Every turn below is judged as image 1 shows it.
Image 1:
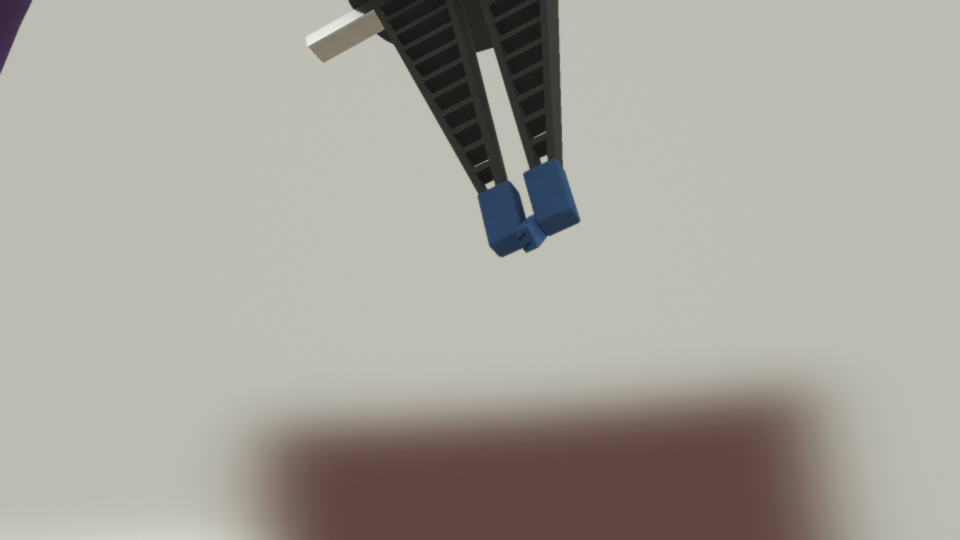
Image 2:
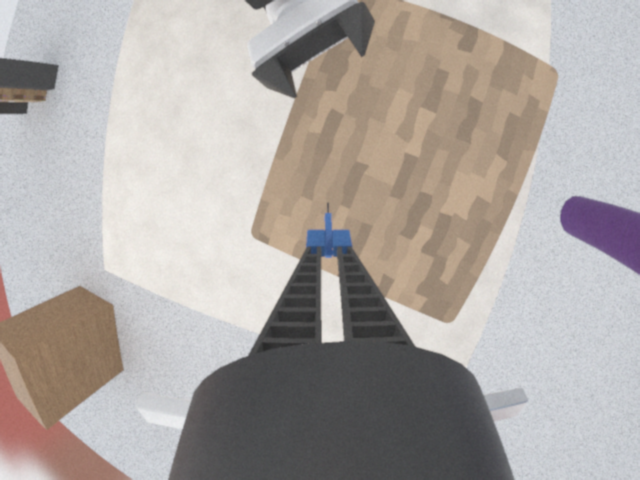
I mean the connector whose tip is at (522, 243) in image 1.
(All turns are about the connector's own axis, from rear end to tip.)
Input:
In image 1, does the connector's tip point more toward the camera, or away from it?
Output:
toward
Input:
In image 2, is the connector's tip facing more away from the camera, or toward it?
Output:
away
